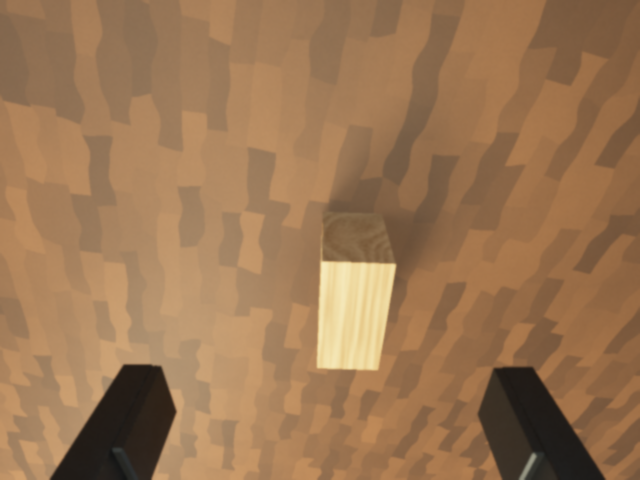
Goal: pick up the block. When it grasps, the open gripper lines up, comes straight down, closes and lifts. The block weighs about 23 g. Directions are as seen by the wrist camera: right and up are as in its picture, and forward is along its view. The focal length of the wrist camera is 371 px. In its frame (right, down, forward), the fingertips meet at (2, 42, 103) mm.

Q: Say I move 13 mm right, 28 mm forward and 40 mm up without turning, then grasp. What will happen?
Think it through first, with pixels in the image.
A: Open fingertips: (237, 244) and (484, 244)
Their height above the table: 17 mm
Way in: clear.
The fingers overlap it by 17 mm from their tips.
Width at the pads: 23 mm
Once gripped, the pads press on it head-on.
Weight: about 23 g
Center of mass: (349, 289), 20 mm horizontally from the middle of where it's gripped
The pads can hold that.
Answer: It's held firmly, and lifts cleanly.

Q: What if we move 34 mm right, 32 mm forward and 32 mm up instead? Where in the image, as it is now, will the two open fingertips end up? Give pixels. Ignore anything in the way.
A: (299, 266) and (539, 266)

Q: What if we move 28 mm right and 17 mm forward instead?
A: (278, 368) and (549, 369)

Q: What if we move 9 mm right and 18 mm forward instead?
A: (218, 368) and (486, 370)

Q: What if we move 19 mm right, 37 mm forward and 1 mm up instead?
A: (259, 347) and (491, 348)

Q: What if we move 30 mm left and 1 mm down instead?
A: (62, 391) and (374, 394)

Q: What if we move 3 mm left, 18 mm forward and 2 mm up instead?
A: (182, 359) and (450, 361)

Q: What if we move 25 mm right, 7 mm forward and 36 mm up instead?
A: (262, 257) and (557, 257)

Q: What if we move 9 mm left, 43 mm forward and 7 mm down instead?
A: (192, 362) and (412, 363)
